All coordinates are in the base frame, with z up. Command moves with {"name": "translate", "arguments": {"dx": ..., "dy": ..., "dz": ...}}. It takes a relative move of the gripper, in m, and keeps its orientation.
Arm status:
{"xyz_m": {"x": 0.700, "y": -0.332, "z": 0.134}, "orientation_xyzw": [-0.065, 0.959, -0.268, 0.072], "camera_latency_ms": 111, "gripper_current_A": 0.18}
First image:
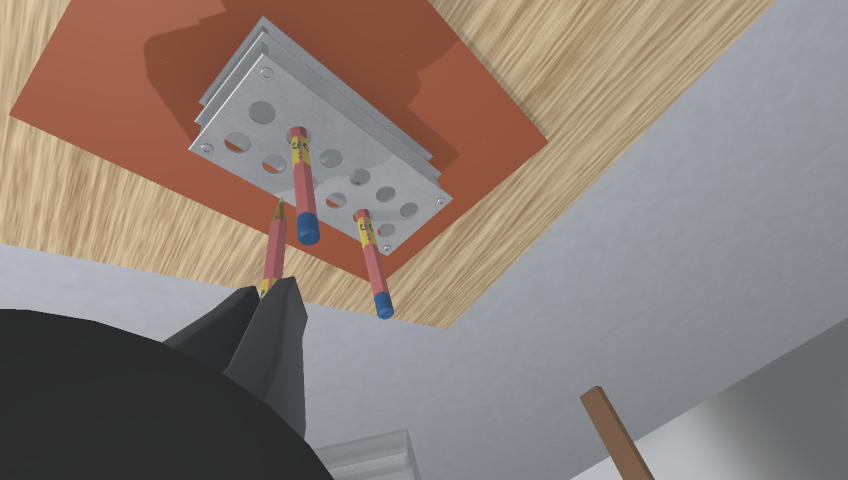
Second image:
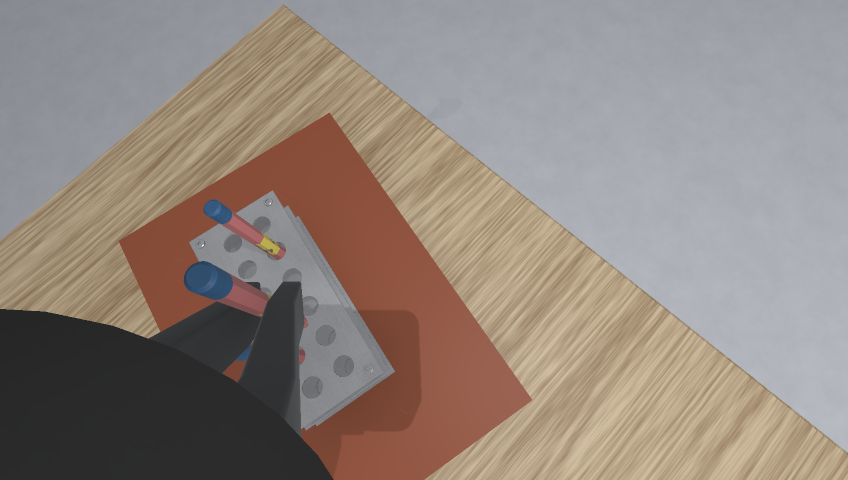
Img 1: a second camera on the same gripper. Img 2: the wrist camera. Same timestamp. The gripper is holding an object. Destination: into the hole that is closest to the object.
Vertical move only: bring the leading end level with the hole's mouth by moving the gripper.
{"name": "translate", "arguments": {"dx": 0.000, "dy": 0.000, "dz": -0.023}}
